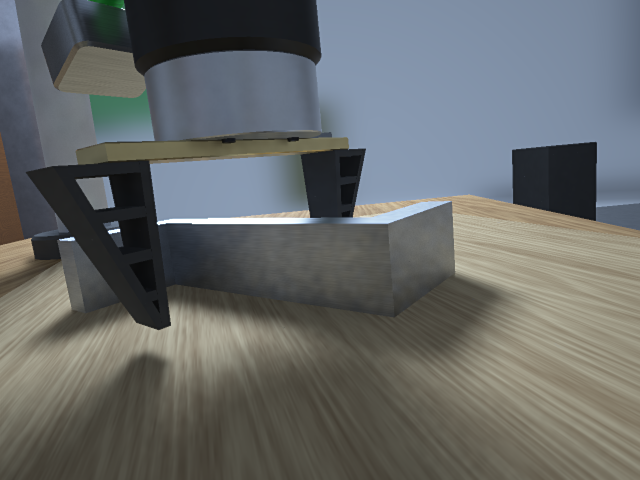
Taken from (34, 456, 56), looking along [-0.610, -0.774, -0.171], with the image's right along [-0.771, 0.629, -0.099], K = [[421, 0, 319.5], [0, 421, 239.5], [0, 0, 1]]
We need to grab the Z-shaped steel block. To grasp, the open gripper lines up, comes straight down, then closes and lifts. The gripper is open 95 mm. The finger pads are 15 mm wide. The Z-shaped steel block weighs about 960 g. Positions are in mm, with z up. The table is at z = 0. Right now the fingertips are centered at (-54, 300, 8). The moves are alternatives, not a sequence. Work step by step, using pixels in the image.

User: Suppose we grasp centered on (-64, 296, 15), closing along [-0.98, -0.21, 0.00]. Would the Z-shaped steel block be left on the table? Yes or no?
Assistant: Open fingertips: (181, 292) and (335, 241)
Their height above the table: 15 mm
Way in: clear.
The fingers overlap it by 19 mm from their tips.
Width at the pads: 15 mm
Once gripped, the pads press on it head-on.
Weight: about 960 g
Center of mass: (257, 256), 12 mm horizontally from the middle of where it's gripped
The pads can hold that.
Answer: No

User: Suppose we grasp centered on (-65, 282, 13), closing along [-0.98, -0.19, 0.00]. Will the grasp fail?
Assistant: Open fingertips: (170, 293) and (321, 244)
Their height above the table: 13 mm
Way in: clear.
The fingers overlap it by 22 mm from their tips.
Width at the pads: 15 mm
Once gripped, the pads press on it head-on.
Weight: about 960 g
Center of mass: (257, 256), 2 mm horizontally from the middle of where it's gripped
The pads can hold that.
Answer: No.

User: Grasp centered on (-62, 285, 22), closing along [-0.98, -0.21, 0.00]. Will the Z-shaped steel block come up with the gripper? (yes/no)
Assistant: Open fingertips: (161, 272) and (318, 229)
Their height above the table: 22 mm
Way in: clear.
The fingers overlap it by 12 mm from their tips.
Width at the pads: 14 mm
Once gripped, the pads press on it head-on.
Weight: about 960 g
Center of mass: (257, 256), 1 mm horizontally from the middle of where it's gripped
The pads can hold that.
Answer: yes

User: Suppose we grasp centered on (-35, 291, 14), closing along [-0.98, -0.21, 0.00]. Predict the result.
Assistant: Open fingertips: (90, 317) and (285, 254)
Their height above the table: 14 mm
Way in: clear.
The fingers overlap it by 20 mm from their tips.
Width at the pads: 14 mm
Once gripped, the pads press on it head-on.
Weight: about 960 g
Center of mass: (257, 256), 1 mm horizontally from the middle of where it's gripped
The pads can hold that.
Answer: It's held firmly, and lifts cleanly.

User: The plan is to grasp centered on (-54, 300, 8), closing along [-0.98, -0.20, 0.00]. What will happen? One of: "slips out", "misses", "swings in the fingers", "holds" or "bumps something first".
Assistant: Open fingertips: (159, 322) and (327, 259)
Their height above the table: 8 mm
Way in: clear.
The fingers overlap it by 26 mm from their tips.
Width at the pads: 14 mm
Once gripped, the pads press on it head-on.
Weight: about 960 g
Center of mass: (257, 256), 14 mm horizontally from the middle of where it's gripped
The pads can hold that.
Answer: holds

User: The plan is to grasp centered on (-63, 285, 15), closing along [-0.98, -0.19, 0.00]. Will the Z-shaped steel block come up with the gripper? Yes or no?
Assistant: Open fingertips: (167, 289) and (322, 241)
Their height above the table: 15 mm
Way in: clear.
The fingers overlap it by 19 mm from their tips.
Width at the pads: 15 mm
Once gripped, the pads press on it head-on.
Weight: about 960 g
Center of mass: (257, 256), 1 mm horizontally from the middle of where it's gripped
The pads can hold that.
Answer: Yes
